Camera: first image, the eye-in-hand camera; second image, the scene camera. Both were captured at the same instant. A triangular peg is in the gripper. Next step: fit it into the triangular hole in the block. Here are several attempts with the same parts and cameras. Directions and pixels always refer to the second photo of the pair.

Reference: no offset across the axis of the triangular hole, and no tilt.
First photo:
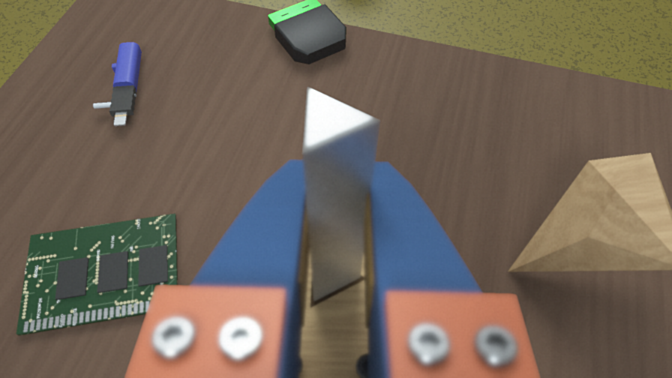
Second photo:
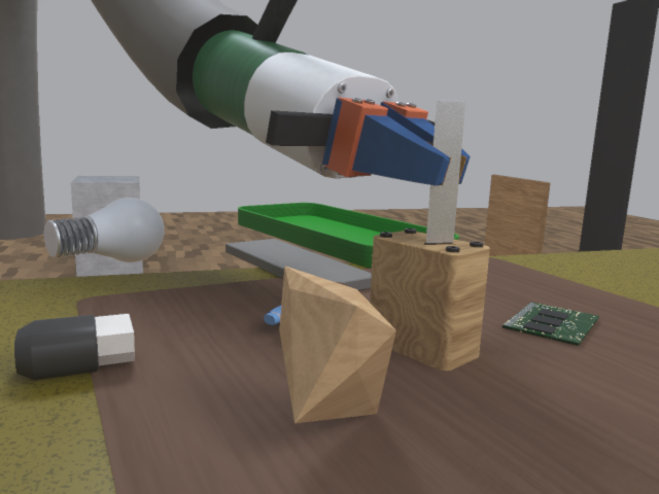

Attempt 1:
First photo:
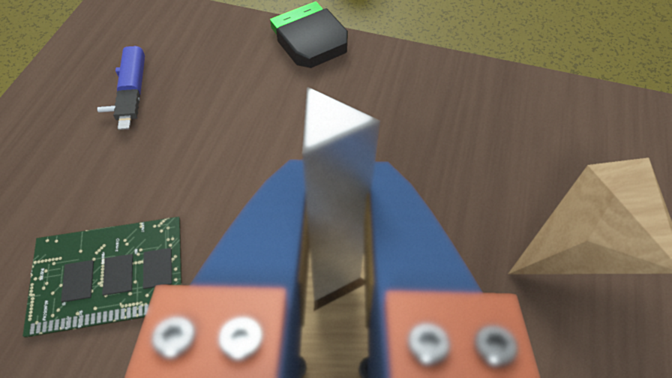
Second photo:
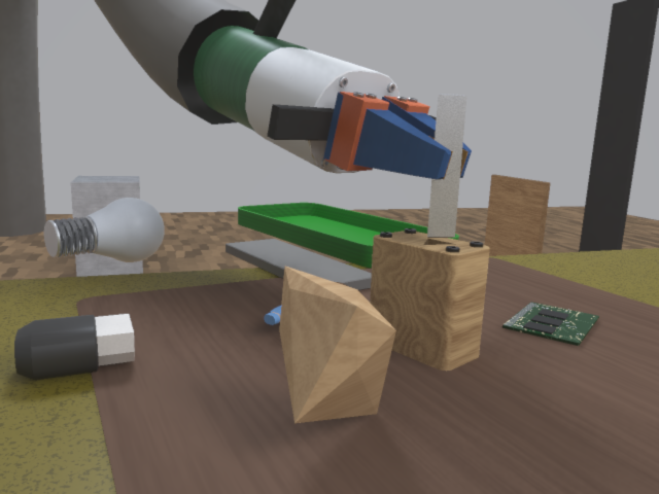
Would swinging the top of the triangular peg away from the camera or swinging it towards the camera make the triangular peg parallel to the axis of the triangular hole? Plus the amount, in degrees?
0°
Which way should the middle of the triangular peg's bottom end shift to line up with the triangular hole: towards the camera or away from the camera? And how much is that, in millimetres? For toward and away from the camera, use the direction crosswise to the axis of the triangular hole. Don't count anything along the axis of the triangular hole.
towards, 0.6 mm
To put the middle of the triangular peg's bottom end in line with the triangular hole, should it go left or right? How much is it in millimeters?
left, 0.4 mm
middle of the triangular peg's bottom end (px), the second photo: (437, 236)

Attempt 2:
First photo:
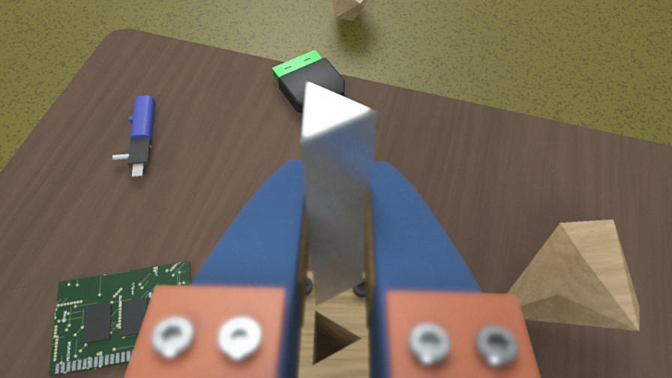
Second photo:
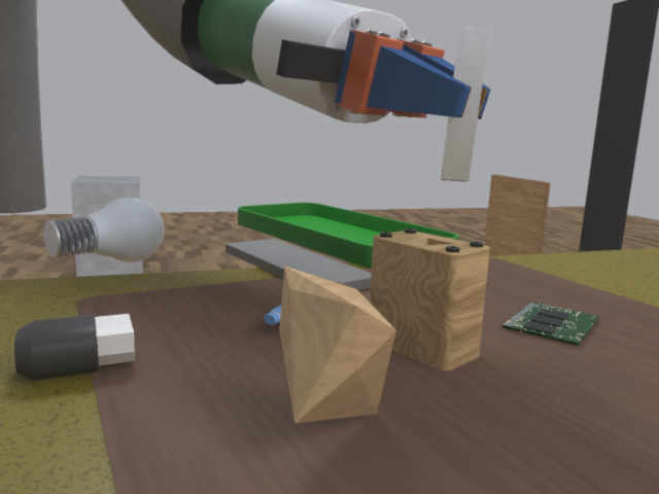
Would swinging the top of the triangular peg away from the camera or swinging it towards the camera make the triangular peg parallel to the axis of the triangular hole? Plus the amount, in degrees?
away, 1°
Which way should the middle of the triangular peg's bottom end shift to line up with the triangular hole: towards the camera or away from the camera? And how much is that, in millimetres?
away, 3.4 mm
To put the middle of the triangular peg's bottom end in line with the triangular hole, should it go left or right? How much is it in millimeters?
left, 4.1 mm
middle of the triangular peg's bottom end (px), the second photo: (450, 180)

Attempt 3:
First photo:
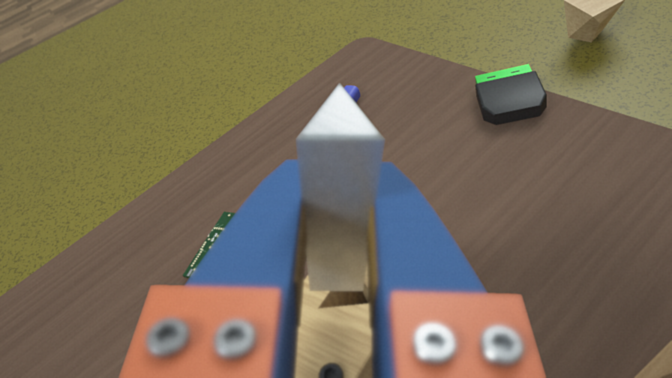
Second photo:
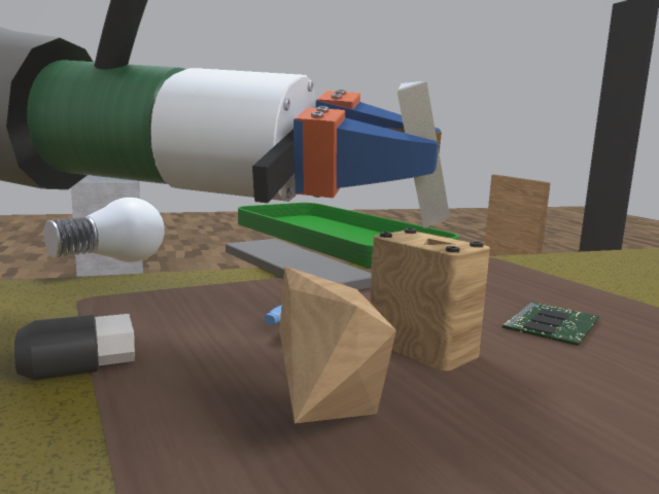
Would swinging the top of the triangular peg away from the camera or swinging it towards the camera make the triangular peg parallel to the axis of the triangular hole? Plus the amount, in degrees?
away, 16°
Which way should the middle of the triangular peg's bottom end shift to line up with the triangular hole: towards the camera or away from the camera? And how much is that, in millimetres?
towards, 0.8 mm
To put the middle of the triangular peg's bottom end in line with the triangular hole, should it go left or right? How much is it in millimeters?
right, 2.0 mm
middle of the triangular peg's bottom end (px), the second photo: (433, 221)

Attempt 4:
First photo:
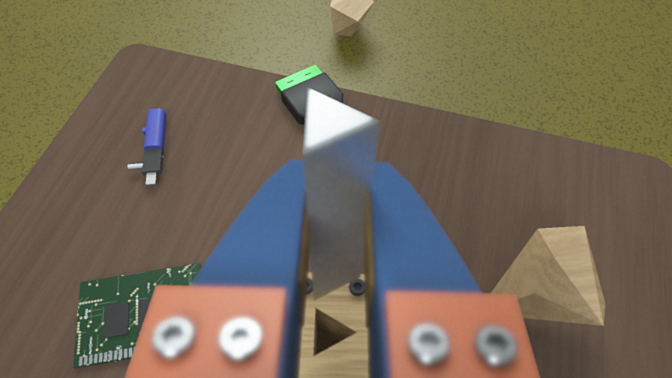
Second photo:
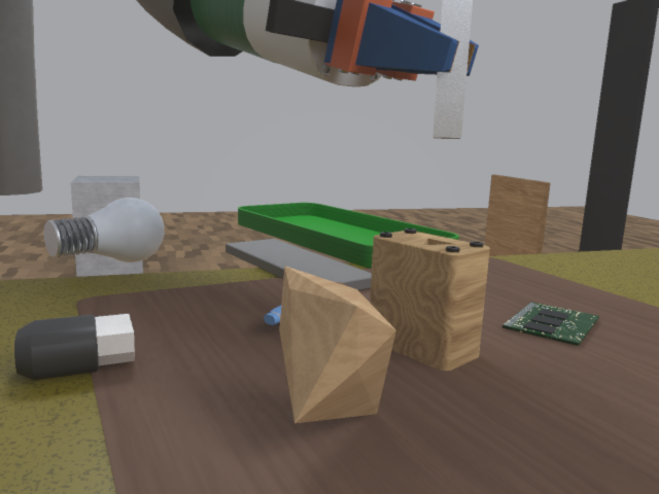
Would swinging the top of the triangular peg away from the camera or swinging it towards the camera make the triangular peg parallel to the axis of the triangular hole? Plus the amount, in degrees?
0°
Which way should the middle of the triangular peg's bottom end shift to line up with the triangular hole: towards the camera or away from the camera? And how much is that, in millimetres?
away, 0.3 mm
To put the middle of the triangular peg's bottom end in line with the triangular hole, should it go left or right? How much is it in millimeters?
right, 0.5 mm
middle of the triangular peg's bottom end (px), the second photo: (443, 138)

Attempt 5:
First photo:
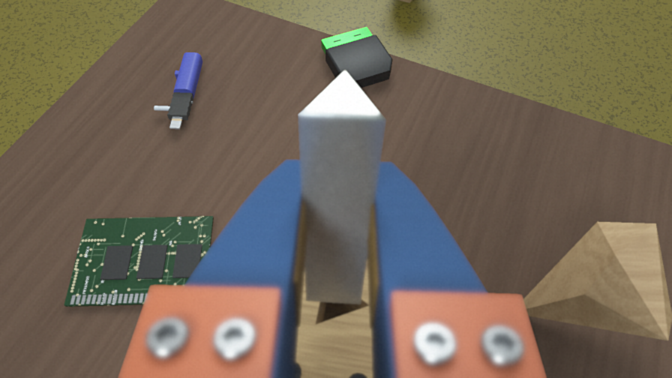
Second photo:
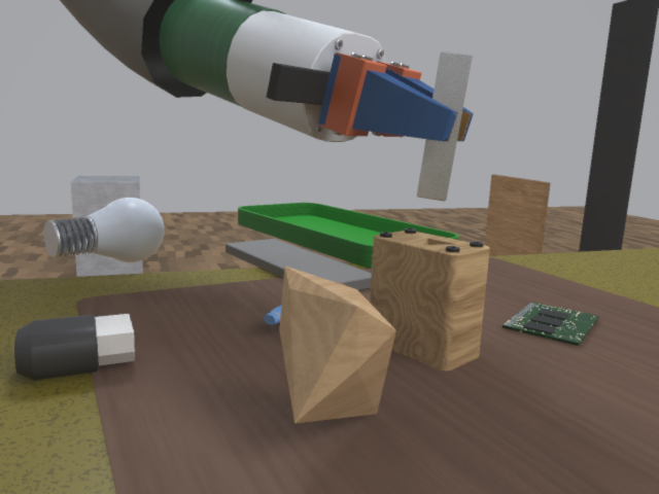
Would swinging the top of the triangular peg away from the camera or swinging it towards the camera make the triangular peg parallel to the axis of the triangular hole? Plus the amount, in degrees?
away, 4°
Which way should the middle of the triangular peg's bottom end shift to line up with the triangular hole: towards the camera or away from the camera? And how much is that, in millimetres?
towards, 2.9 mm
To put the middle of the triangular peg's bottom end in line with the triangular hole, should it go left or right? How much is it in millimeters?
right, 3.8 mm
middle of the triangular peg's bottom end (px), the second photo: (431, 197)
